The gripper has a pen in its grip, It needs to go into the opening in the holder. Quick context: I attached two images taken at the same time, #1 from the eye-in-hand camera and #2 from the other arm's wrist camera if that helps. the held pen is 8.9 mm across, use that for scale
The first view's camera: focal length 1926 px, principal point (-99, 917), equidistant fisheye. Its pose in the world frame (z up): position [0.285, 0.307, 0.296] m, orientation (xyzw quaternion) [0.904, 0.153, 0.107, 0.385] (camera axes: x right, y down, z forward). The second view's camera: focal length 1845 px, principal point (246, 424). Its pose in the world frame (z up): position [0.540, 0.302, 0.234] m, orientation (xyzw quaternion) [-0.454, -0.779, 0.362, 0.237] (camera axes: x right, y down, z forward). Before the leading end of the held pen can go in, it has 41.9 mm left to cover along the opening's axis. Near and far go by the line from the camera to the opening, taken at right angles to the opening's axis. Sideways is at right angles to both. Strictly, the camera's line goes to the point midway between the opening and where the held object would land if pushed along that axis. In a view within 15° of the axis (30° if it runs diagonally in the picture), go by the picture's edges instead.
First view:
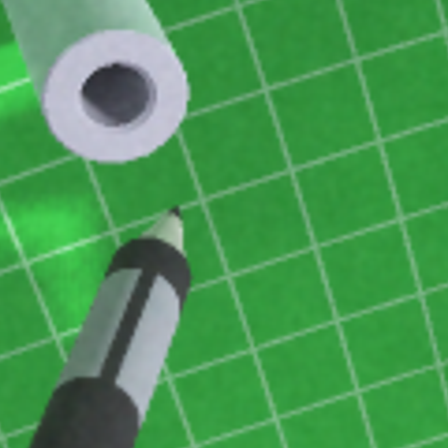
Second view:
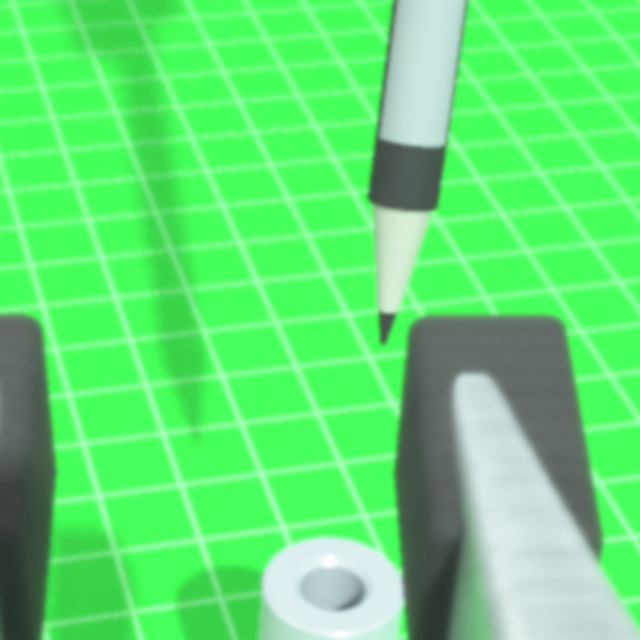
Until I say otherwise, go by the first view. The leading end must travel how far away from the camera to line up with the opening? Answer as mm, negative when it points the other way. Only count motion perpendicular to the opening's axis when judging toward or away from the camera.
+3.2
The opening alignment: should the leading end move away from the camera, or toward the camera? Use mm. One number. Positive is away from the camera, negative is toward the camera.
+3.2
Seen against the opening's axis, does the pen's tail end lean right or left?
left
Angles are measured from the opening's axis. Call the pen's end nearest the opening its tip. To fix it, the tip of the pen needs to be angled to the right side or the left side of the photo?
It needs to be angled to the left side.
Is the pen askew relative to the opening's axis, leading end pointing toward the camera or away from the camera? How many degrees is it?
away, 10°
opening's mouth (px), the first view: (115, 98)
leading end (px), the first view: (176, 209)
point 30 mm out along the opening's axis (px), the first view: (157, 192)
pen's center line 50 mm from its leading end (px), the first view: (94, 416)
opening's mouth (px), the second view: (332, 583)
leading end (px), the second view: (383, 344)
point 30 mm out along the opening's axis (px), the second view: (348, 416)
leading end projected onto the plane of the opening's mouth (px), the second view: (357, 585)
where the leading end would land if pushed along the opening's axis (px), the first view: (115, 75)
